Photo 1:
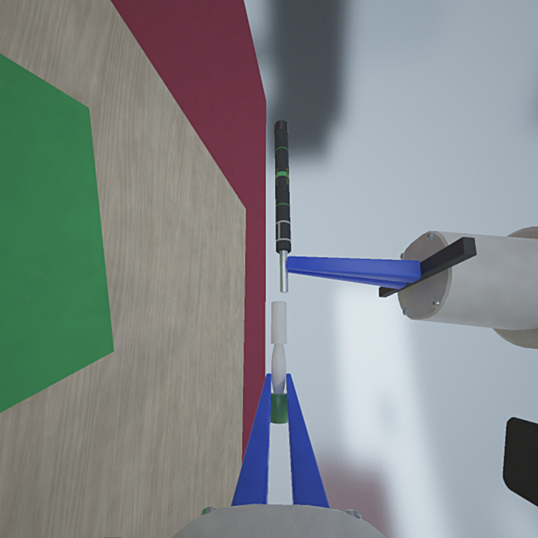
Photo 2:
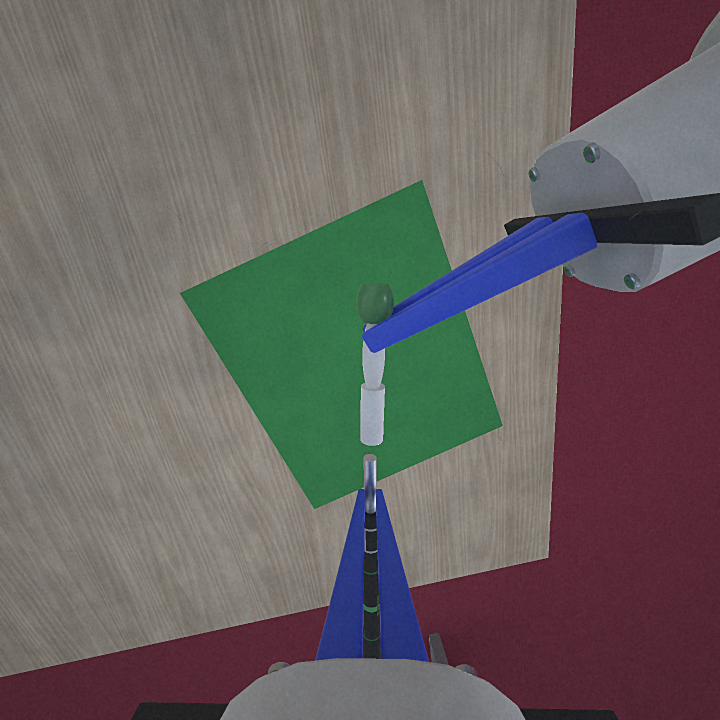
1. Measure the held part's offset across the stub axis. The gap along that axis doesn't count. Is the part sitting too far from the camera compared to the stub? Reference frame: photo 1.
No

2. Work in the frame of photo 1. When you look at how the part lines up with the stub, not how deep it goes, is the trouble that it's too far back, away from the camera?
No

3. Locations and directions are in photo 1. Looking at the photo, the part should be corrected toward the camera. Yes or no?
No

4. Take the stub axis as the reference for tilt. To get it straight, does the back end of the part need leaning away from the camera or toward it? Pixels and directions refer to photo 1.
Away from the camera

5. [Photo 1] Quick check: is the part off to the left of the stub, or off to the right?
It's off to the left.

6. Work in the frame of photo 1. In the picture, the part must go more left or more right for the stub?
More right

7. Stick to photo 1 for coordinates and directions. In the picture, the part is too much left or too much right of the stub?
Too much left
